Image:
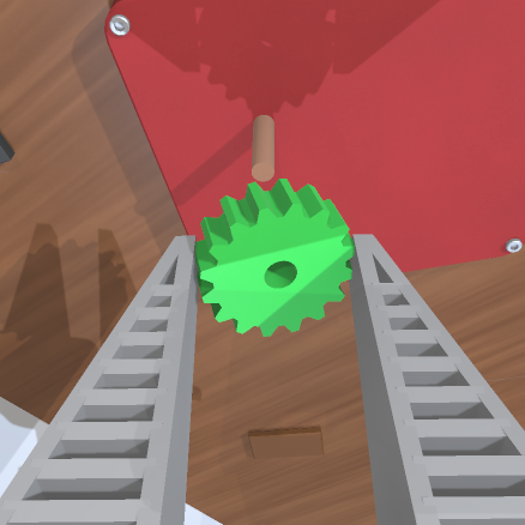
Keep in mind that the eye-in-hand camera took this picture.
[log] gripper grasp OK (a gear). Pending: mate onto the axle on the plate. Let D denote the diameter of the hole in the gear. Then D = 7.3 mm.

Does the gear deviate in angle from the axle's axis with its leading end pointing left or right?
left
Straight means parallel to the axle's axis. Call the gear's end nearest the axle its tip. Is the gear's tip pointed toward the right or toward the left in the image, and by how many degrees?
Toward the left, 14°
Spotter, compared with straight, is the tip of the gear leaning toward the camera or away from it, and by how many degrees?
Away from the camera, 7°
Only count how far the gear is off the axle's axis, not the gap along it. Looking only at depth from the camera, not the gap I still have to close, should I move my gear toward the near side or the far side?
Toward the near side.
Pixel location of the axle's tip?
(262, 172)
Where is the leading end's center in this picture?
(268, 247)
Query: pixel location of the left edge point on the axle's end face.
(251, 171)
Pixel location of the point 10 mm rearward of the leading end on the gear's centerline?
(279, 273)
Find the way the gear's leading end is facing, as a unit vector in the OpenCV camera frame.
[-0.23, -0.58, 0.78]
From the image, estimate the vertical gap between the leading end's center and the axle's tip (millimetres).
28.0
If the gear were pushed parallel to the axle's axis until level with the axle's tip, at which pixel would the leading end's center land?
(269, 175)
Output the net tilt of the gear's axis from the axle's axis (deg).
15
